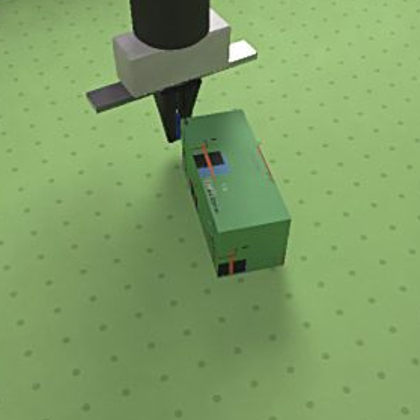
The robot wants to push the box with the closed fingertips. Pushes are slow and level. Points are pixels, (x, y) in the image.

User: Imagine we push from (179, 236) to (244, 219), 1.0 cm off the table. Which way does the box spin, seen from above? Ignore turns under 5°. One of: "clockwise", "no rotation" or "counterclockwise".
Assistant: counterclockwise
